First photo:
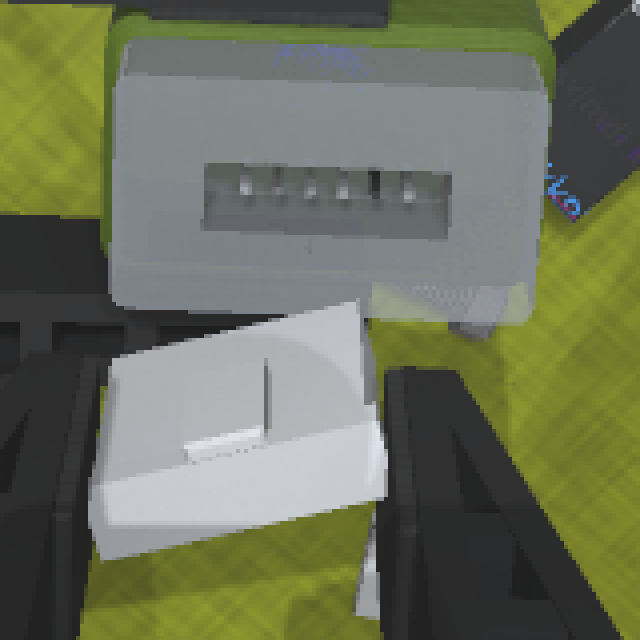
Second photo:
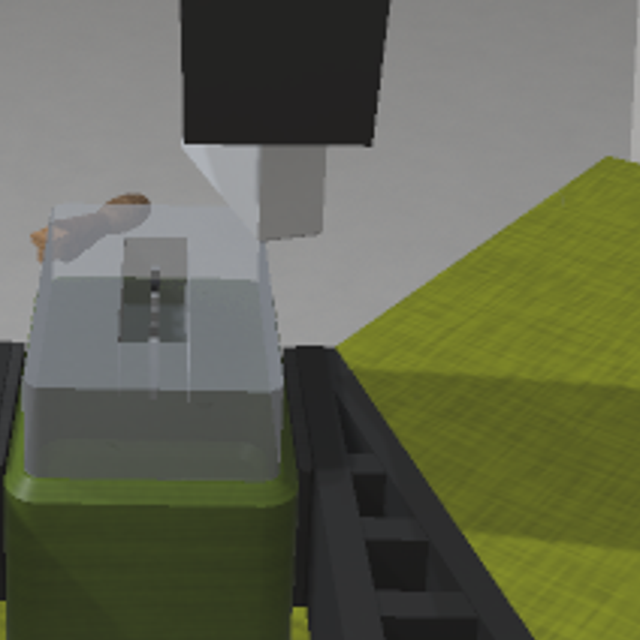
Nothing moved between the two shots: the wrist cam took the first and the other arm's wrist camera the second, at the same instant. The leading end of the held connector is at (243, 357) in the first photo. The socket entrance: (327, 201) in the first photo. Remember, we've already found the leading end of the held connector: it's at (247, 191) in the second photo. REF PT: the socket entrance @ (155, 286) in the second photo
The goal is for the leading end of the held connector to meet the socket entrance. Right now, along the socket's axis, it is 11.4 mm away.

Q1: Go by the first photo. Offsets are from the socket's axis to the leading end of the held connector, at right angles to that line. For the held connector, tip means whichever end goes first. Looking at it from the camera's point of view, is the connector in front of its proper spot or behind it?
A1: behind
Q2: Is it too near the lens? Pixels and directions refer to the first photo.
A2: No
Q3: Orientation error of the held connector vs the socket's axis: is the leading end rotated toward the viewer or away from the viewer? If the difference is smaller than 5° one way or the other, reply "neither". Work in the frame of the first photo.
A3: neither
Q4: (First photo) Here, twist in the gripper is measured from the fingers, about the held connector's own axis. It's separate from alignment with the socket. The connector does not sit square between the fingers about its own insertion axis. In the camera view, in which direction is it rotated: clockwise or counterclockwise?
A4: Counterclockwise
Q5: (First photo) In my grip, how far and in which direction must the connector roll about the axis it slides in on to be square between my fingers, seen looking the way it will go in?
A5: 17° clockwise
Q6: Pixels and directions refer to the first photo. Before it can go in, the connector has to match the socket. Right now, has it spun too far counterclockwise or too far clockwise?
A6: counterclockwise
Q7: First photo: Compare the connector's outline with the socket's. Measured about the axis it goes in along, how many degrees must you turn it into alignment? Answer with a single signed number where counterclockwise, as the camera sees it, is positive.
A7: -17 degrees
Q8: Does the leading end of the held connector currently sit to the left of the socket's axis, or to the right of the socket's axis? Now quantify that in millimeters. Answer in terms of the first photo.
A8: 6.0 mm left
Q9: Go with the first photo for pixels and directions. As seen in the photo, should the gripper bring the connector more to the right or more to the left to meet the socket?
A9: It should bring it more to the right.
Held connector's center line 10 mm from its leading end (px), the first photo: (240, 433)
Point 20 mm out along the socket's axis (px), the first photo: (332, 331)
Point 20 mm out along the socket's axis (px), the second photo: (159, 61)
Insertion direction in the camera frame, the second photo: [-0.02, 0.95, 0.30]
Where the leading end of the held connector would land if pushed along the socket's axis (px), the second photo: (242, 321)
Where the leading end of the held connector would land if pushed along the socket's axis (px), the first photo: (247, 282)
